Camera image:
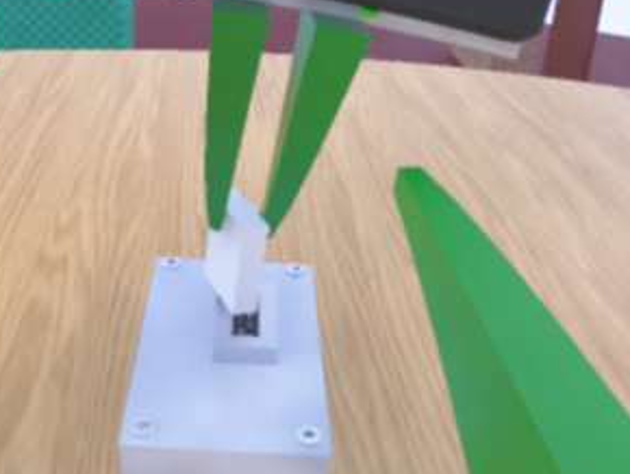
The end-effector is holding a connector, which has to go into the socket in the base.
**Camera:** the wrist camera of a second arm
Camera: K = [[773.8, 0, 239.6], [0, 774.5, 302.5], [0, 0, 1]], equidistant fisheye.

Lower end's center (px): [229, 292]
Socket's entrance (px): [246, 312]
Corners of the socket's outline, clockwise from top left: [233, 289], [259, 290], [259, 336], [231, 335]
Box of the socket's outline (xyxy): [231, 289, 259, 336]
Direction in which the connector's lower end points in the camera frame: [-0.10, 0.83, 0.55]
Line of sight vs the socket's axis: 55 degrees
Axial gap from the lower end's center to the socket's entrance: 0.7 mm
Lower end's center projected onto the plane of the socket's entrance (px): [229, 294]
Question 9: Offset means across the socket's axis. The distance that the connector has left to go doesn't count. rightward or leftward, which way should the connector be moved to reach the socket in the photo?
rightward
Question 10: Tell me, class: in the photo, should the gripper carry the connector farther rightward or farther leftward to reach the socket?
It should carry it farther rightward.
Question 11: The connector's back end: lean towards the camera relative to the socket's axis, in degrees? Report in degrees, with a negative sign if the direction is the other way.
-1
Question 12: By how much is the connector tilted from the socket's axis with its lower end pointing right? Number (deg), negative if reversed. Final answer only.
-3
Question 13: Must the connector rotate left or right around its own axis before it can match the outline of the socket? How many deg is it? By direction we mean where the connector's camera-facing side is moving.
Left, 24 degrees
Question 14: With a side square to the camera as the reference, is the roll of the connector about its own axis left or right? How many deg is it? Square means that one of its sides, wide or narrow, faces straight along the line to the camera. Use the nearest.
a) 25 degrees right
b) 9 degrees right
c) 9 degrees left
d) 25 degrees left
a
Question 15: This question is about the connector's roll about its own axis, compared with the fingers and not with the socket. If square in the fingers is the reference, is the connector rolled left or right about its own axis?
Right
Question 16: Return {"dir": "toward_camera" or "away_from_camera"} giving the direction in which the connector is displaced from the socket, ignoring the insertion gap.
{"dir": "away_from_camera"}
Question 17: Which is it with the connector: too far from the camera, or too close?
Too far from the camera, 8.6 mm.
